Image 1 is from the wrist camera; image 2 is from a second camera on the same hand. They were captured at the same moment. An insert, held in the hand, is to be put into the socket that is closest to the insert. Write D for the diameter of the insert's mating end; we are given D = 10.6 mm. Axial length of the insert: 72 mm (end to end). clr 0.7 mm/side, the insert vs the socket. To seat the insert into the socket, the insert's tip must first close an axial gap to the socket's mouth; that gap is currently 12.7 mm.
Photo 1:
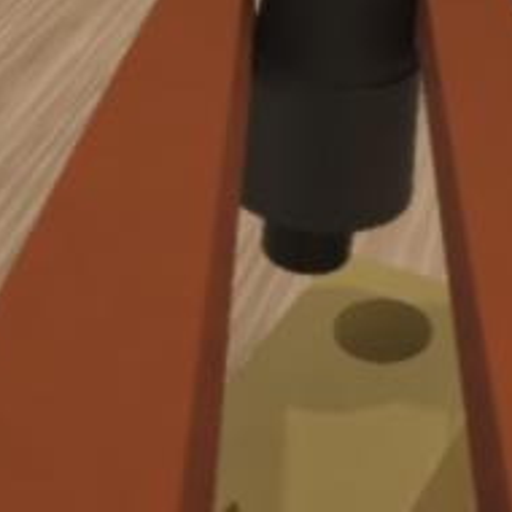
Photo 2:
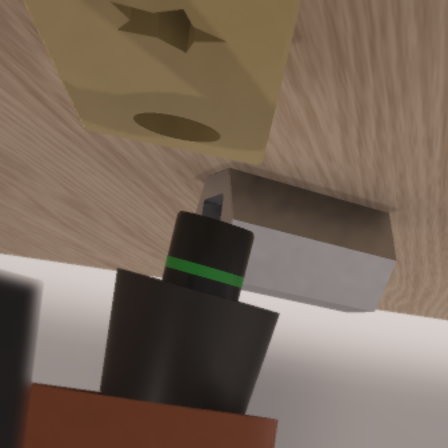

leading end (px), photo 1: (305, 249)
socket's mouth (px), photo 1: (382, 329)
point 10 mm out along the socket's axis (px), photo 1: (382, 259)
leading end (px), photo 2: (217, 222)
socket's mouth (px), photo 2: (177, 128)
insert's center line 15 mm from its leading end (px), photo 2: (190, 329)
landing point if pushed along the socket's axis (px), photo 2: (229, 127)
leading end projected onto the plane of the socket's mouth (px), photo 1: (307, 339)

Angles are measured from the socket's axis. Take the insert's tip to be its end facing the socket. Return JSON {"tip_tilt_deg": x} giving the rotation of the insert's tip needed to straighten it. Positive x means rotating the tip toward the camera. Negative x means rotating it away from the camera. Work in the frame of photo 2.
{"tip_tilt_deg": -6}

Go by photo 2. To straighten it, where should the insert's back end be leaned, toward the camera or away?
It should be leaned toward the camera.

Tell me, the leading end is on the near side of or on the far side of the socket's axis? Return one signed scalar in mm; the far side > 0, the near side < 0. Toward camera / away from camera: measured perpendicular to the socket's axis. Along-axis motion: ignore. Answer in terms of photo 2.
-6

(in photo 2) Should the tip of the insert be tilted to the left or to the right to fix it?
The tip should be tilted to the left.
